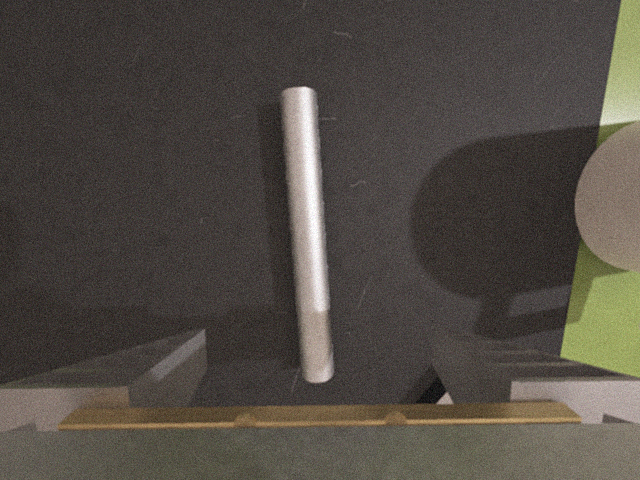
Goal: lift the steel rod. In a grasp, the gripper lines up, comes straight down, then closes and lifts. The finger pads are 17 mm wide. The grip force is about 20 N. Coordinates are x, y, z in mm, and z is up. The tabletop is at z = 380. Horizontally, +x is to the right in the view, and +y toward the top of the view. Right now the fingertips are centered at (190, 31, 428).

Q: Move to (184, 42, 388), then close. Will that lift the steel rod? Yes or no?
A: Yes
